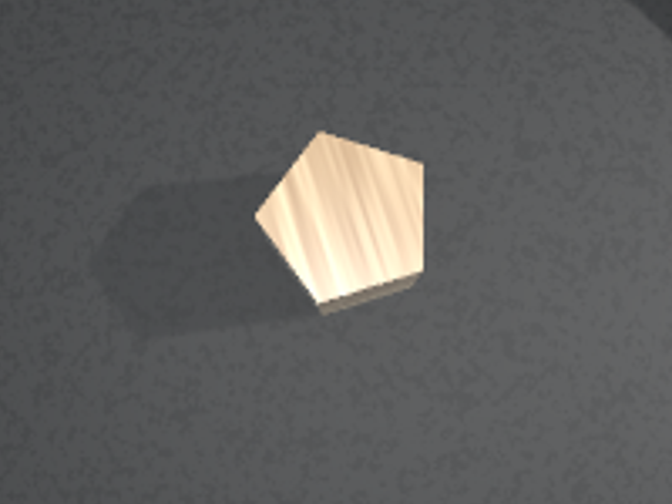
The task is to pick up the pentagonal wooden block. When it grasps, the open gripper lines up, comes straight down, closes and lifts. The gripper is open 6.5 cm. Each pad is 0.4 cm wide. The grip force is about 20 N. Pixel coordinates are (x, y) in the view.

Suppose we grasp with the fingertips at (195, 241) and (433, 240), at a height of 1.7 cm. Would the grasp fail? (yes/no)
no
